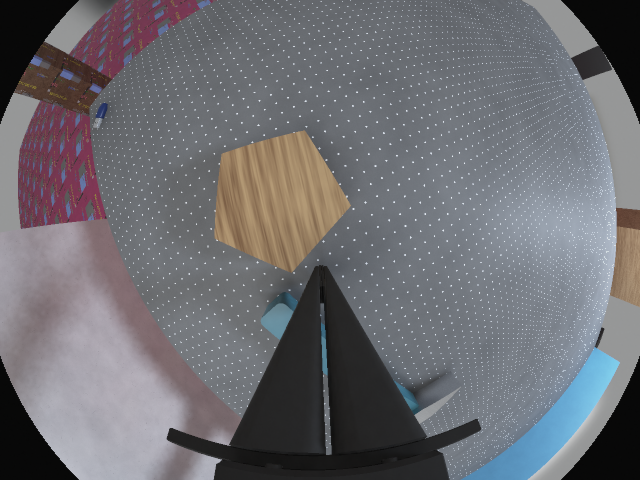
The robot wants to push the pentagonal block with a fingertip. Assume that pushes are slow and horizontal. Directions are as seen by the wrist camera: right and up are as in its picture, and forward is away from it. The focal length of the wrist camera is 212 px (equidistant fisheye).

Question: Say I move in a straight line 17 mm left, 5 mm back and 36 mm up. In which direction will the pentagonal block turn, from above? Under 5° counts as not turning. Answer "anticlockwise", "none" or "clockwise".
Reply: none

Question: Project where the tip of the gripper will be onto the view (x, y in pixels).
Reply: [296, 221]
